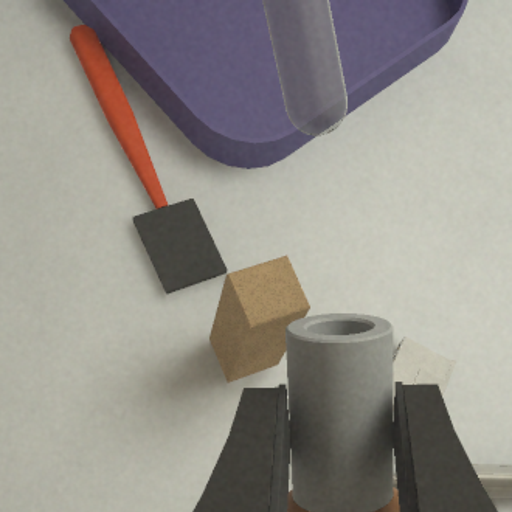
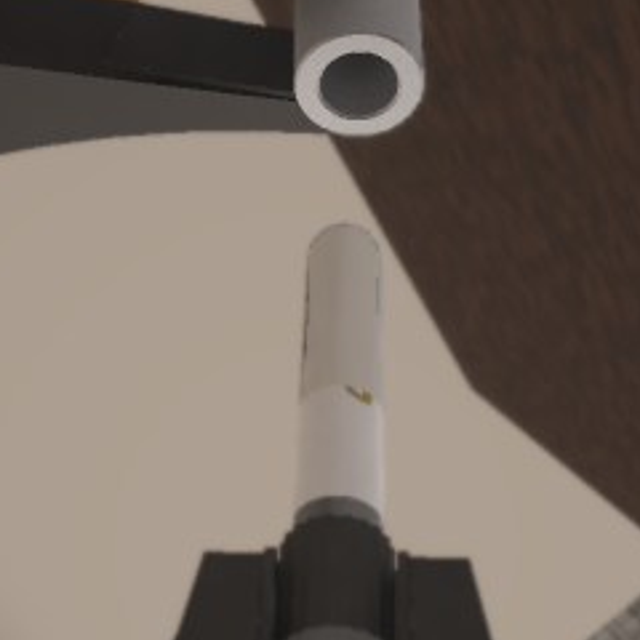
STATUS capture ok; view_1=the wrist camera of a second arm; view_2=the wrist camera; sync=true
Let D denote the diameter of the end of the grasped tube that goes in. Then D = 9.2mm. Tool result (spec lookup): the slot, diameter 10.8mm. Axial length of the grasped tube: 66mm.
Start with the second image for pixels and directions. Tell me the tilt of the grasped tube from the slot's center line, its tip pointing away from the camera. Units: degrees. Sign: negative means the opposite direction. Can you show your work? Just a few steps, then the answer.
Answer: Tip at [344, 239]
50 mm back along its center line: [337, 536]
If it were straight, that would be at [353, 587]
The difference has a component of 45.0 px closer to the camera
At about 5.04 px/mm, that's 45.0 / 5.04 = 8.9 mm
Its tail end leans asin(8.9 / 50) = 10° that way, so its tip points farther from the camera
=> 10

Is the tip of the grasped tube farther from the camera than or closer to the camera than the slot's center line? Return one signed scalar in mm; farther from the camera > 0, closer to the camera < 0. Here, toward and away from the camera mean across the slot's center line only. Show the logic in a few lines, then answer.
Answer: The second image: tip at [344, 239], slot at [359, 86]
The first image: tip at [322, 134], slot at [339, 325]
Let g be the gap along the axis, d the offset away from the second image's camera, and s the offset to the right in the second image
s ≈ -2.5 mm
In the second image it looks 18.0 mm out along the axis: 0.64 g + 0.77 d + 0.01 s = 18.0
In the first image it looks 28.6 mm out along the axis: 0.97 g - 0.01 d + 0.25 s = 28.6
Solving: g = 30.1 mm, d = -1.6 mm
=> -1.6

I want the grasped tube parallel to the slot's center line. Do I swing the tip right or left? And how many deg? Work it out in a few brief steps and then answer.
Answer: Tip at [344, 239]
50 mm back along its center line: [337, 536]
If it were straight, that would be at [353, 587]
The difference has a component of 13.6 px left
At about 9.74 px/mm, that's 13.6 / 9.74 = 1.4 mm
Its tail end leans asin(1.4 / 50) = 2° that way, so its tip points right
=> left, 2 degrees

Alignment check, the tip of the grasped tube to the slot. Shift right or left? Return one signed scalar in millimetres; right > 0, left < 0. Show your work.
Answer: Tip at [344, 239], slot at [359, 86]
Gap along the axis ≈ 30.2 mm
Pushed straight in, it lands at [340, 77]
Its miss has a component of 18.0 px left
Scale that way ≈ 7.34 px/mm
Offset = 18.0 / 7.34 = 2.5 mm
=> 2.5
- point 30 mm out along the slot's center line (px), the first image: [335, 134]
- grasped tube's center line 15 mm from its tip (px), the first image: [301, 27]
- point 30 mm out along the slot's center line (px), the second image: [364, 248]
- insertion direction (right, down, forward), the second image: [-0.01, -0.85, 0.53]
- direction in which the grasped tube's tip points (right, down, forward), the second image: [0.03, -0.74, 0.67]
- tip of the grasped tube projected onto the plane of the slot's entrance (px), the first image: [328, 329]

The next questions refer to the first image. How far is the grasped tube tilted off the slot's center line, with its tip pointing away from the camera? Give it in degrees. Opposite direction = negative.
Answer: 1
